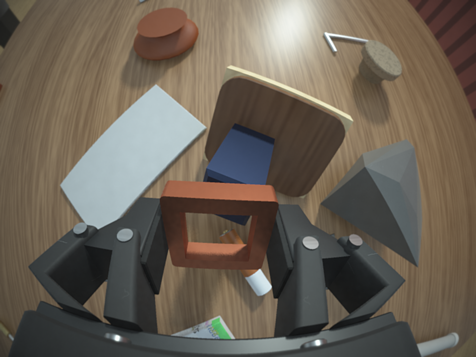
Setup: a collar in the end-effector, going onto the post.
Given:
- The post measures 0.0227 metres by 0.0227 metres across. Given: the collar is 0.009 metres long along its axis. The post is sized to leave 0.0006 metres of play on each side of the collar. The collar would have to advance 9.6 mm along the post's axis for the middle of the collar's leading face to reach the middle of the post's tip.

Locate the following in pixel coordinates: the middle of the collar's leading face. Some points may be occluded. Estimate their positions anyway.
(218, 222)
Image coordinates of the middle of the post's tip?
(226, 202)
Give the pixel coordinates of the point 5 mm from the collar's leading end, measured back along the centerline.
(217, 232)
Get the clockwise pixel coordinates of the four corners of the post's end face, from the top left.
(208, 175), (257, 195), (241, 225), (199, 208)
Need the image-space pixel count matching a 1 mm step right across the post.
2.6
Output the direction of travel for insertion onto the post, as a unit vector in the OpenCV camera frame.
[0.23, -0.60, 0.77]
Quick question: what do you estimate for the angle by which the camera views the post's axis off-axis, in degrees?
46.8 degrees
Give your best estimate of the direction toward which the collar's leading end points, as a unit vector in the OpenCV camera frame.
[-0.05, -0.54, 0.84]
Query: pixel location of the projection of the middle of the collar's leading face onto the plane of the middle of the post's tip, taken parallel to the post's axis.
(225, 204)
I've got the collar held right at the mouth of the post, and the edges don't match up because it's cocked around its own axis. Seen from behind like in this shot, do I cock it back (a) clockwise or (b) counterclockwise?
a
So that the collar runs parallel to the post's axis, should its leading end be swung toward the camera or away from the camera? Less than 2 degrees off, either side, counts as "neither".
Toward
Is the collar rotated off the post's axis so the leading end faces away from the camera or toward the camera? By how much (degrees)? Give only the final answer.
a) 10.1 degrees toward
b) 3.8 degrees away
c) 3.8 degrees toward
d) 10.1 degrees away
d
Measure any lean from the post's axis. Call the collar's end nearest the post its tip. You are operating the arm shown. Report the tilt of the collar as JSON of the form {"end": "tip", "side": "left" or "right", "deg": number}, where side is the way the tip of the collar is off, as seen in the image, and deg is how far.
{"end": "tip", "side": "left", "deg": 13.4}
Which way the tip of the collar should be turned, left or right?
It should be turned to the right.
